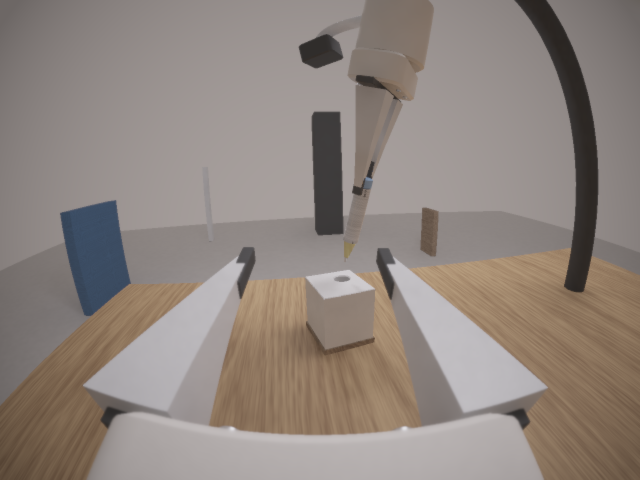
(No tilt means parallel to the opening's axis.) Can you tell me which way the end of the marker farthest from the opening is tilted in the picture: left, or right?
Right

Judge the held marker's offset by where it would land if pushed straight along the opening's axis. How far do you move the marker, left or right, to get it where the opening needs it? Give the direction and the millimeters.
4 mm left

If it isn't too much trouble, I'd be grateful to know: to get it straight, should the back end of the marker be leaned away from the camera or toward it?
Away

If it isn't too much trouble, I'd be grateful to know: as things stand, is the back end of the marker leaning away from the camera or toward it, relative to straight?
Toward
